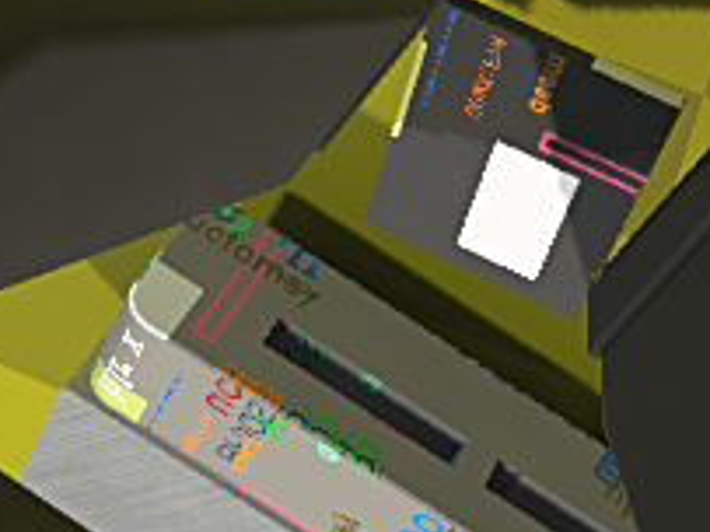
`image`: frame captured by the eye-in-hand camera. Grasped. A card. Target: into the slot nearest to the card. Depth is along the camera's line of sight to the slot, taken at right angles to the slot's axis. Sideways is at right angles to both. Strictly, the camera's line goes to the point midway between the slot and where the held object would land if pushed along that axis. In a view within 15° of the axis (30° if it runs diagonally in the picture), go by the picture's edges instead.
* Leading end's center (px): (474,265)
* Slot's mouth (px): (366,391)
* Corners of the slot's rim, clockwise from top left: (279,316), (468,439), (454,467), (261,343)
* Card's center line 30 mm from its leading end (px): (555,62)
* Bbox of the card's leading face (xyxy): [364, 208, 583, 322]
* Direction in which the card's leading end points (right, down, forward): [-0.29, 0.69, 0.66]
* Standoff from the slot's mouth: 29 mm
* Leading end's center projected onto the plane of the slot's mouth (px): (373,396)
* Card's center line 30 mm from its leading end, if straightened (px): (606,92)
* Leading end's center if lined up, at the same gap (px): (466,260)

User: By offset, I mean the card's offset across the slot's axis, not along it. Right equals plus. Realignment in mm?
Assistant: -1 mm

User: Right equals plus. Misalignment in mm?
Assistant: 1 mm

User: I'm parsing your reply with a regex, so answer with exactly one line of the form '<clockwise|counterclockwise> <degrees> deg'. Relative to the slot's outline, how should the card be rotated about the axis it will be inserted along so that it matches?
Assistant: clockwise 2 deg
